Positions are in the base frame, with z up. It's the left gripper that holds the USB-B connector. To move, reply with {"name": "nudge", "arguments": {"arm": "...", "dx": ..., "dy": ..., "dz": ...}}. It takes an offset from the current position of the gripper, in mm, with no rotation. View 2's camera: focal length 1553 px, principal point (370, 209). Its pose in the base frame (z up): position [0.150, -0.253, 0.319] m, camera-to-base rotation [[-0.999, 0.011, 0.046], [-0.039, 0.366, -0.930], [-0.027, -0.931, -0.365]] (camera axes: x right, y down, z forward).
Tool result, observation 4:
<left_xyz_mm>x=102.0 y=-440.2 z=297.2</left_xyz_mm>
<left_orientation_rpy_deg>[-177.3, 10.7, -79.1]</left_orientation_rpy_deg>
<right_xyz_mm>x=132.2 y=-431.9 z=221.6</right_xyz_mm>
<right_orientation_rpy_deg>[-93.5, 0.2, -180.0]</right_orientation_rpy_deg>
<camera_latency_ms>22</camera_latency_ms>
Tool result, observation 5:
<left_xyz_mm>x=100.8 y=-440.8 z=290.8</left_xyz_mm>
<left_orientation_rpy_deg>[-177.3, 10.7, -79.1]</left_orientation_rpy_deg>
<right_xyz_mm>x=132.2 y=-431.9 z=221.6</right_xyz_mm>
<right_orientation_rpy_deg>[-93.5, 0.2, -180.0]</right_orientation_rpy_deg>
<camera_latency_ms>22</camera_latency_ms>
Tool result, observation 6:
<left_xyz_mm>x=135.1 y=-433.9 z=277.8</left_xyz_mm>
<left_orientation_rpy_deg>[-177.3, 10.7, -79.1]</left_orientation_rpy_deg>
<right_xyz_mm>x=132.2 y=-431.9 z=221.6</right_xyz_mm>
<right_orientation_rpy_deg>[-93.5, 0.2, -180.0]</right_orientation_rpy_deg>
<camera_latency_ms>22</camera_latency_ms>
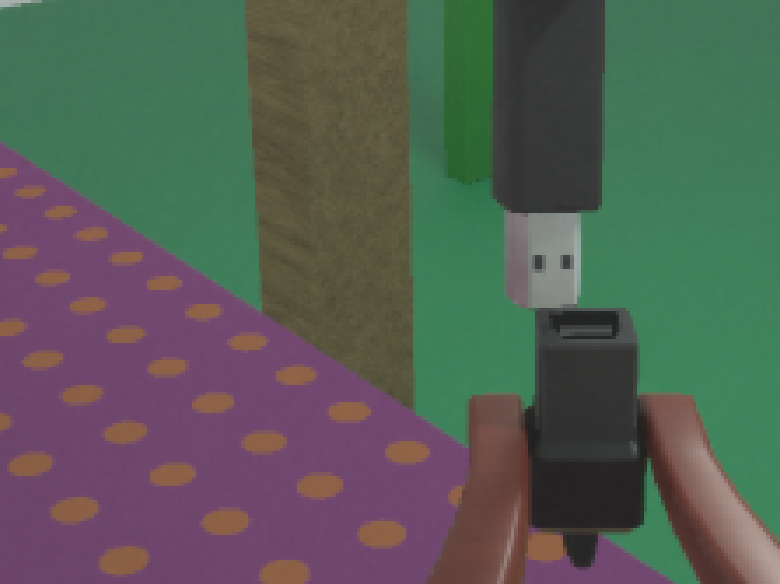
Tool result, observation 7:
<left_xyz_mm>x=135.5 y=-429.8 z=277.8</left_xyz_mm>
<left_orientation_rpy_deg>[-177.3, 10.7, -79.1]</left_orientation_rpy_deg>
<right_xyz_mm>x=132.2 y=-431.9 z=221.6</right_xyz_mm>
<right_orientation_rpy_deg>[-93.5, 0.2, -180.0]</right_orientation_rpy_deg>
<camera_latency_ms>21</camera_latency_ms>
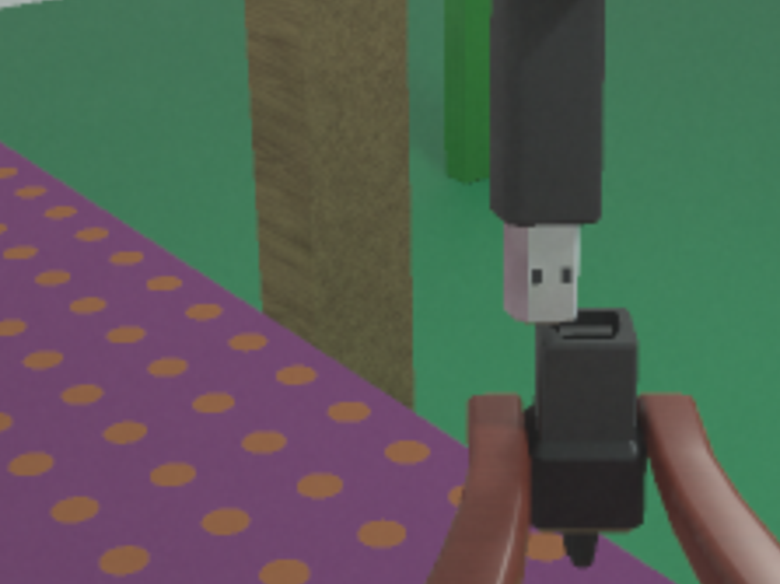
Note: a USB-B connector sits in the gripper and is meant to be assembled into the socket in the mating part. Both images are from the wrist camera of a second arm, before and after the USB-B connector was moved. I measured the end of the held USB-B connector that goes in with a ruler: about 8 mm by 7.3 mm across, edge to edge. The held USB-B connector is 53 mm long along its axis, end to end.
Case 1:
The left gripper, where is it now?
x=135.5 y=-429.8 z=277.8
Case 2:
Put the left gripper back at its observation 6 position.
{"name": "nudge", "arguments": {"arm": "left", "dx": -0.4, "dy": -4.1, "dz": 0.0}}
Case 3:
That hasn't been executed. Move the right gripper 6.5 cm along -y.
{"name": "nudge", "arguments": {"arm": "right", "dx": 0.0, "dy": -65.0, "dz": 0.0}}
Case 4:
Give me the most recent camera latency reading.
21 ms
